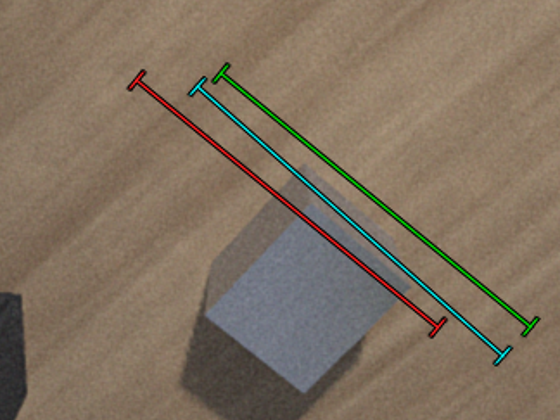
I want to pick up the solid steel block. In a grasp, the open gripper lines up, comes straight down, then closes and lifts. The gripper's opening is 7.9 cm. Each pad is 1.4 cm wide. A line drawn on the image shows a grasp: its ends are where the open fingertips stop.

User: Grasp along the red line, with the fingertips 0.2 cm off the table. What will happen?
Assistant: It's held firmly, and lifts cleanly.
